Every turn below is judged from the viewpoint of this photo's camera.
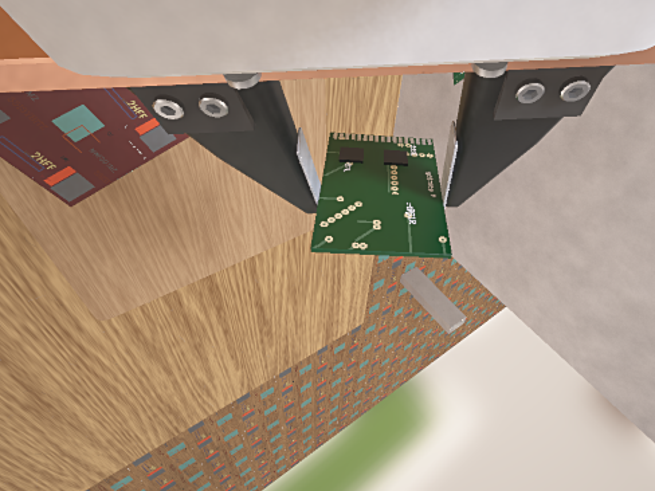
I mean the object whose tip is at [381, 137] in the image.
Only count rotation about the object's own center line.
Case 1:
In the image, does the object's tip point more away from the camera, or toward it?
Away
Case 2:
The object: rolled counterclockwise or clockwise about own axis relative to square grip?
Clockwise
